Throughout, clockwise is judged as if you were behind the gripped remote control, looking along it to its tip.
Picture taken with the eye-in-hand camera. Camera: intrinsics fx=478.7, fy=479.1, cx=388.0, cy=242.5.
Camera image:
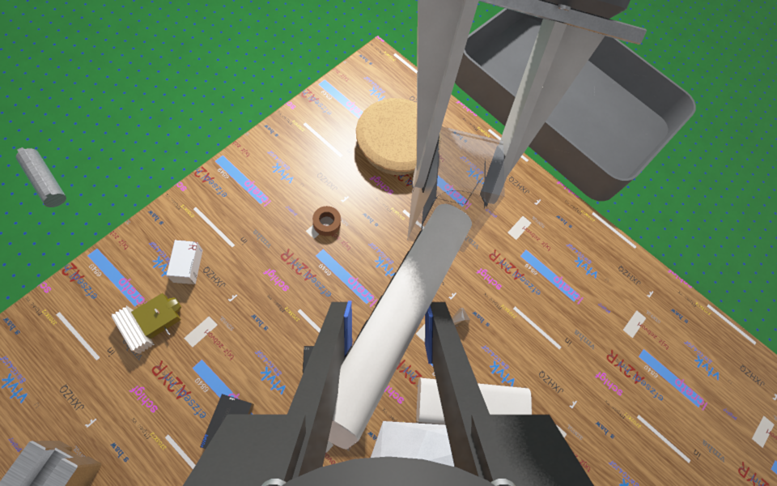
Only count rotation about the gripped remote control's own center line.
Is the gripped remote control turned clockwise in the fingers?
Yes
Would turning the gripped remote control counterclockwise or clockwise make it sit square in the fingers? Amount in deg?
14° counterclockwise
